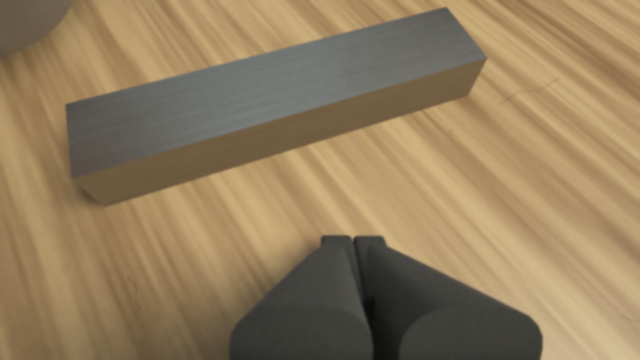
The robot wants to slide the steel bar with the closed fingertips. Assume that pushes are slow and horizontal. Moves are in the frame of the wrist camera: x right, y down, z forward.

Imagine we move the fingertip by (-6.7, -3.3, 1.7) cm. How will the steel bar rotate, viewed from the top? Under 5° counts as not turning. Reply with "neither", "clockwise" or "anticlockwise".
clockwise

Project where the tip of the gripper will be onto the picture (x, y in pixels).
(144, 145)

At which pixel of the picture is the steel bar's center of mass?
(288, 99)
